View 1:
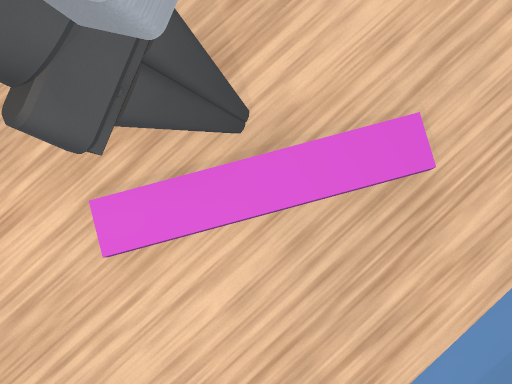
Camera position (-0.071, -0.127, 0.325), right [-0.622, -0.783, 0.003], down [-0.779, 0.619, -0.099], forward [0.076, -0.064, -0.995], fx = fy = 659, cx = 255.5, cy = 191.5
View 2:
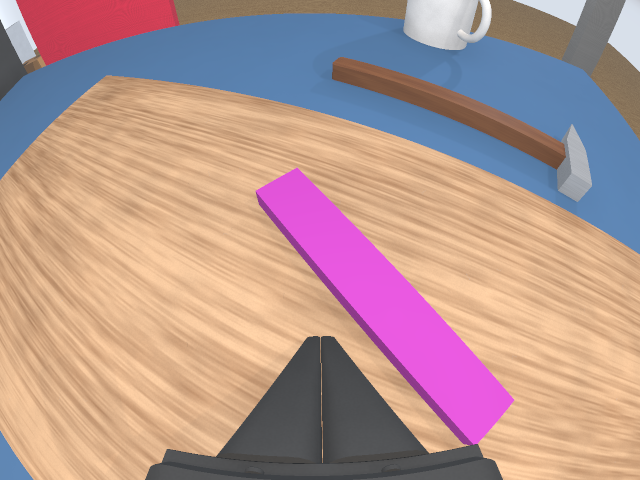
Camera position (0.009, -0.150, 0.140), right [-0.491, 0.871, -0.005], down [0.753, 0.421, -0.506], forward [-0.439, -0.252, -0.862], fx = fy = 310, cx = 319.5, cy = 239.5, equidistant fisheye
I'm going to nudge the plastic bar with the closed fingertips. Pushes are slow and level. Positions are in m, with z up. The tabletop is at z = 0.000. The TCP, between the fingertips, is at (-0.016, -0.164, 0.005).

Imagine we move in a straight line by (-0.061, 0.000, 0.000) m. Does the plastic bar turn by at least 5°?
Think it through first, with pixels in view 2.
The push goes from (320, 339) to (377, 235).
In view 2, it goes mostly up.
The center of mass is at (375, 294).
The push's line passes left of the center of mass.
Pushing up, left of the center of mass, turns it clockwise.
Answer: Yes

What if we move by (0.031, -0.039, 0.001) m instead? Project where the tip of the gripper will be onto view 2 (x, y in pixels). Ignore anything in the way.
(210, 352)

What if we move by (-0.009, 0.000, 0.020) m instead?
(332, 308)
